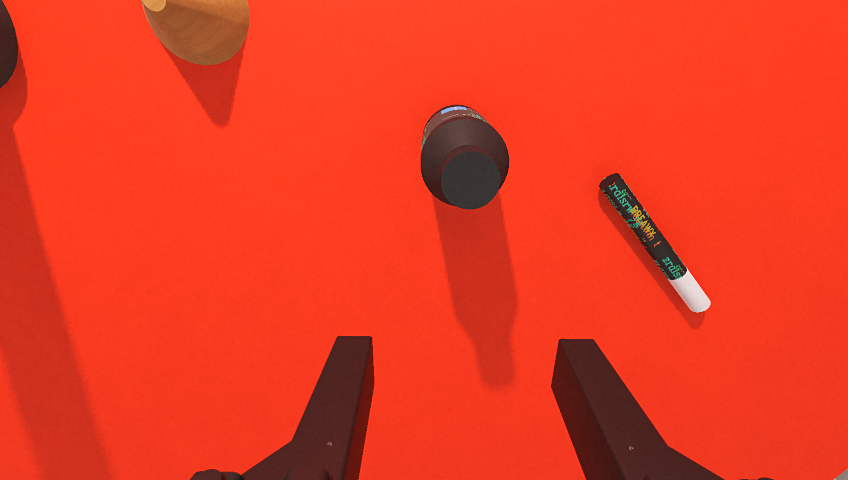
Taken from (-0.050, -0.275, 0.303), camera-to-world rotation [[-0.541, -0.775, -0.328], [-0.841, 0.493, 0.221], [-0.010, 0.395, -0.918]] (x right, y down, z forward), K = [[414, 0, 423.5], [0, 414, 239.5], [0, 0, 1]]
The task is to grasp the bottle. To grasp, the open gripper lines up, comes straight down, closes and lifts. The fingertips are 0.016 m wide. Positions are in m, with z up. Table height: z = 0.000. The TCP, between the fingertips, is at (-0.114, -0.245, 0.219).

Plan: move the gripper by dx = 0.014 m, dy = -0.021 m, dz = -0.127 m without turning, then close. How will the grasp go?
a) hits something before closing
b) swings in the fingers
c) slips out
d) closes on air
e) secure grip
e

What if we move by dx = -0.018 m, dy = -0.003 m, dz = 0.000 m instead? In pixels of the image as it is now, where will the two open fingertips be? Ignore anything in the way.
(421, 402) and (593, 405)

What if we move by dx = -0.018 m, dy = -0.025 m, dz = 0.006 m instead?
(497, 384) and (687, 387)

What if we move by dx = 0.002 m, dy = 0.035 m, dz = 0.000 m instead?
(265, 411) and (434, 413)
